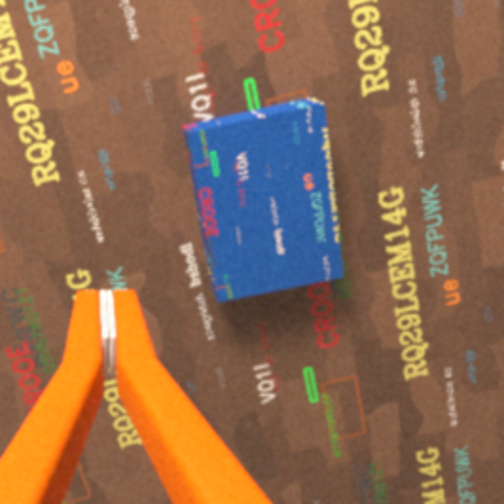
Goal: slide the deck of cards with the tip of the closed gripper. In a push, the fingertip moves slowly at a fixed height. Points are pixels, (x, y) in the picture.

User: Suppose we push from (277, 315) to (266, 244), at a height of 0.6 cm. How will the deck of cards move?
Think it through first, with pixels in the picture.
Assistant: In the picture, it goes mostly up.
The center of mass is at (263, 201).
The push's line passes through the center of mass.
Pushing up, through the center of mass, slides it with almost no turn.
Answer: It slides along with almost no turn.
